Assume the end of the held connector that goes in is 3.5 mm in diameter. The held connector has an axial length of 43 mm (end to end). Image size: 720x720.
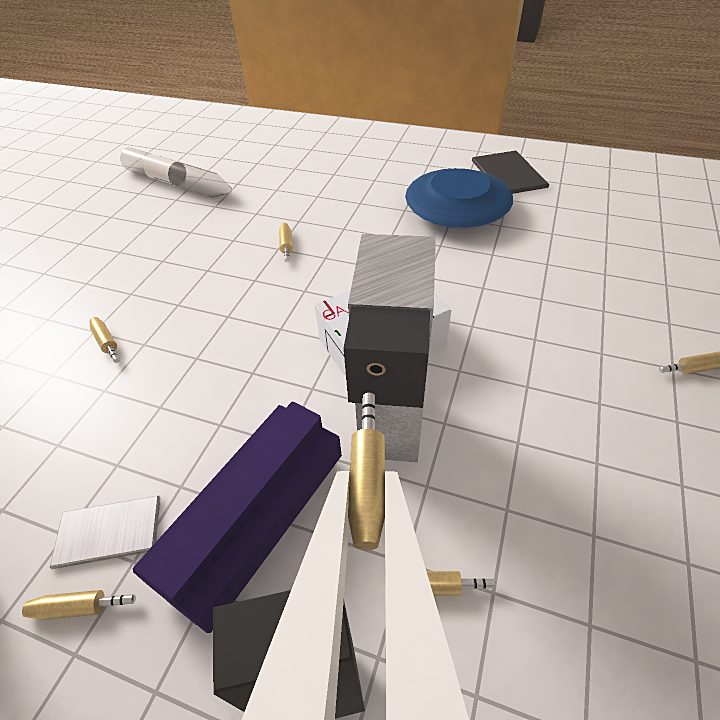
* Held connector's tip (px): (368, 395)
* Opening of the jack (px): (376, 369)
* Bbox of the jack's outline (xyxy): [369, 365, 382, 373]
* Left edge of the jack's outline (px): (369, 368)
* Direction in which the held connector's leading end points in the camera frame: [0.03, -0.77, 0.64]
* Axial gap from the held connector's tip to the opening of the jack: 18 mm
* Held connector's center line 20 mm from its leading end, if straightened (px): (360, 456)
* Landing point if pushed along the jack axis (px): (375, 348)
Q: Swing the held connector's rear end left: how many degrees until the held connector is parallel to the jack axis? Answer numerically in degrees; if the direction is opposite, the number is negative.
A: +5
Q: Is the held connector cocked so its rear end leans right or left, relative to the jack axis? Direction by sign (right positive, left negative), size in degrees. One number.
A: +5
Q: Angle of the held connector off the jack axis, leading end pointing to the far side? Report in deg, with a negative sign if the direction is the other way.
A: -1
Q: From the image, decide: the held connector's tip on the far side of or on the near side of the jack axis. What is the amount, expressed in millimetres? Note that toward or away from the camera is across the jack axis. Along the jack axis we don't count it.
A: 10 mm to the near side
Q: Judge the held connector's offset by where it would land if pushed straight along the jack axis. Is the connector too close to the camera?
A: Yes.
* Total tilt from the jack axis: 5°
